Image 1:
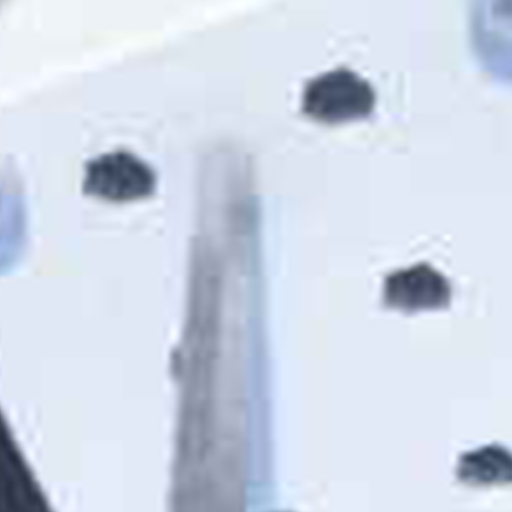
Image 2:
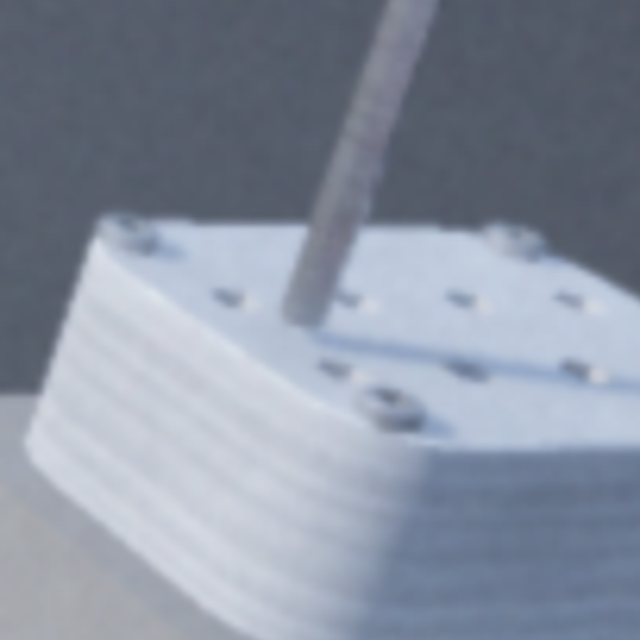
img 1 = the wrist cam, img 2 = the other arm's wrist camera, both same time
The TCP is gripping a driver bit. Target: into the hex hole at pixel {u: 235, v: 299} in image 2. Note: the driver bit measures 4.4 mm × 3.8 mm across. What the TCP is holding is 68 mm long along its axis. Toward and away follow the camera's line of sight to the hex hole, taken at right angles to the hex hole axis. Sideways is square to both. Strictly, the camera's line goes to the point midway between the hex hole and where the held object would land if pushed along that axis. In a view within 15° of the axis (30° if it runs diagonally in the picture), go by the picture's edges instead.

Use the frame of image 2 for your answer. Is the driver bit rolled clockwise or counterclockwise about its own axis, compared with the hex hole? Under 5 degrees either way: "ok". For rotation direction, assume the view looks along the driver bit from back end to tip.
ok
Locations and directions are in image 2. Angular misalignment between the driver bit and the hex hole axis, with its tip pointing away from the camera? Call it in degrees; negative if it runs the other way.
-0.8
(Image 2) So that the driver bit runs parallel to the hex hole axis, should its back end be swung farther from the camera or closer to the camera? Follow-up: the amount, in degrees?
Closer, 0.8 degrees
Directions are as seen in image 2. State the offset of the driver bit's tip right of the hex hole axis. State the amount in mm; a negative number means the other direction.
+6.0
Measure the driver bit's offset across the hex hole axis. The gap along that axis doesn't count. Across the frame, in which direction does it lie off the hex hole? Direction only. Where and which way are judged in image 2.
right
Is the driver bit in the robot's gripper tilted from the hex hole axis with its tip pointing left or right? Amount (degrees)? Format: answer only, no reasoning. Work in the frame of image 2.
Right, 0.8 degrees
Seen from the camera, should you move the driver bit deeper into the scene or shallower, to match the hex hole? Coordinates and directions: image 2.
Deeper
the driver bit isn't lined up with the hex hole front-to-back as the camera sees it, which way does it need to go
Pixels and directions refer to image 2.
back, away from the camera
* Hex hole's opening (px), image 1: (338, 105)
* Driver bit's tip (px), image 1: (225, 164)
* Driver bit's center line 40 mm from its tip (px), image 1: (207, 477)
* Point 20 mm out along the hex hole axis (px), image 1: (335, 241)
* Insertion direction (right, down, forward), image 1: [0.05, -0.53, 0.85]
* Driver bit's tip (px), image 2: (301, 321)
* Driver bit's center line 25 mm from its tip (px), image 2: (397, 55)
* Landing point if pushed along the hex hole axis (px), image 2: (295, 336)
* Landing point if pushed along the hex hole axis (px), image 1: (226, 155)
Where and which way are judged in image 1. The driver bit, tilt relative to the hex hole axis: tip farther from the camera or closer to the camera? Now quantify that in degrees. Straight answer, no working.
Farther, 0.5 degrees
